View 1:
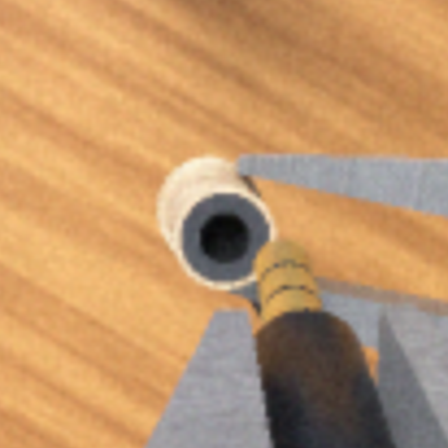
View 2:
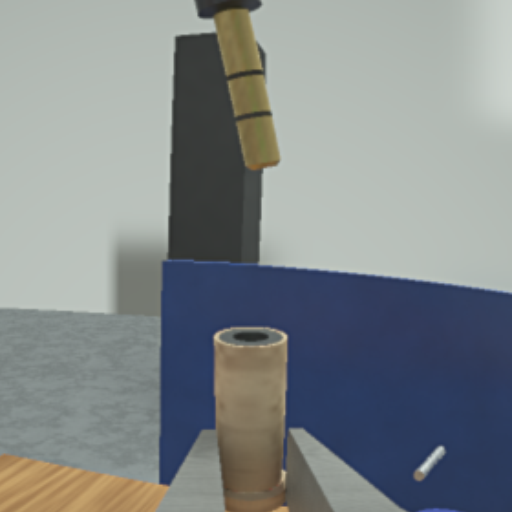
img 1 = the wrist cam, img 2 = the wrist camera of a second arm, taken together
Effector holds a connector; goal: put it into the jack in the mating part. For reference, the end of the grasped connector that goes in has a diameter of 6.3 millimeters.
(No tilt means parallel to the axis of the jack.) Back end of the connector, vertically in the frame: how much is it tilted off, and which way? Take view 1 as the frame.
9.9°, down

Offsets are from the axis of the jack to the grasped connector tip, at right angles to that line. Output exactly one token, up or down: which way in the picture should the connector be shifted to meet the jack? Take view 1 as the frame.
down

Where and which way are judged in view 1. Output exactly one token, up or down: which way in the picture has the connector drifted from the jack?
up

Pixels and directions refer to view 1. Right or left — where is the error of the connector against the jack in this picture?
Right

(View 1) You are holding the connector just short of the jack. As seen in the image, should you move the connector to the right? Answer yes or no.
No

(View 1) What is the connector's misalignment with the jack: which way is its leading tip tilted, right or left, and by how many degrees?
Right, 2.4 degrees

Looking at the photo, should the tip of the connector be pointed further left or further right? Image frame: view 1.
It should be pointed further left.

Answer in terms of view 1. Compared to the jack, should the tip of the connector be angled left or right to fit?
Left.
